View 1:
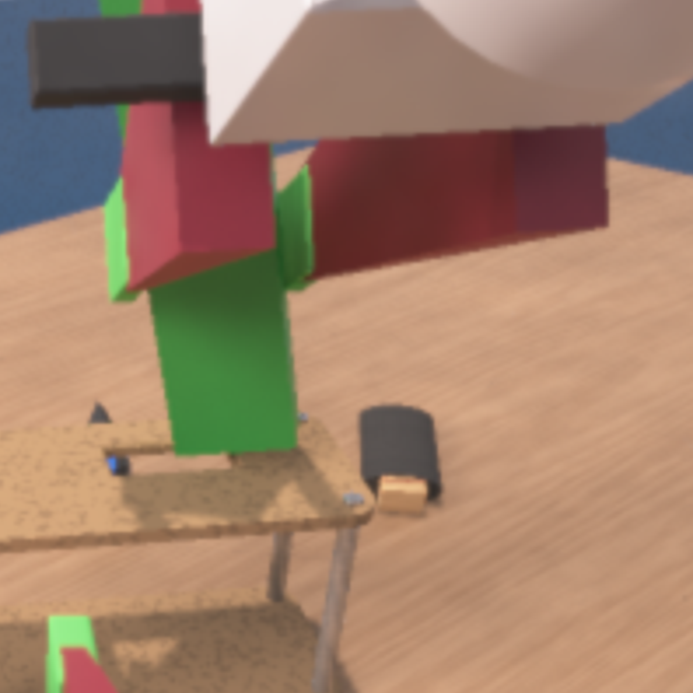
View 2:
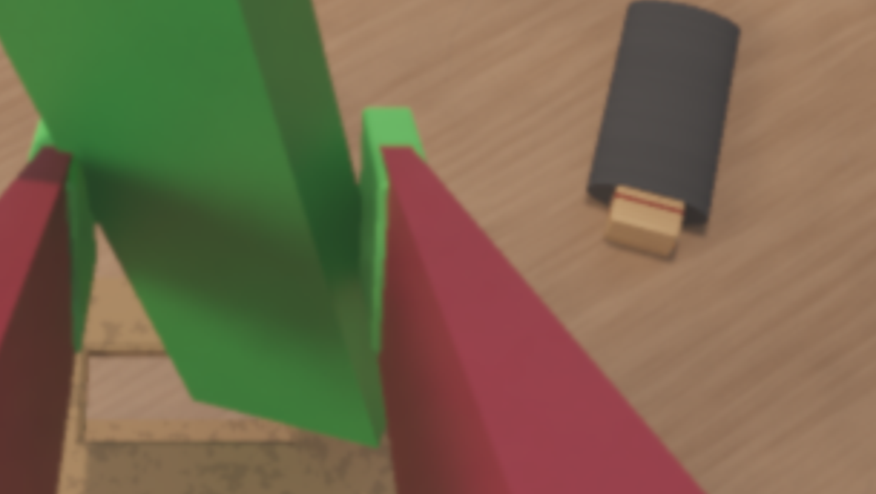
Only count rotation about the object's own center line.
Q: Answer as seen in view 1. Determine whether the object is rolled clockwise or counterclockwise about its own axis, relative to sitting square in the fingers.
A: clockwise
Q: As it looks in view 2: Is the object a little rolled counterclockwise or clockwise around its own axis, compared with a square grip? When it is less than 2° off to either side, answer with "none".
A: clockwise
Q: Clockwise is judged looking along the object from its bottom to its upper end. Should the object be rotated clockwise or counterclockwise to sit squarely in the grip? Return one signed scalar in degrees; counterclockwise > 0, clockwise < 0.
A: -20
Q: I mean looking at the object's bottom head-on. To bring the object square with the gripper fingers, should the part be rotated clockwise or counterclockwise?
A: clockwise
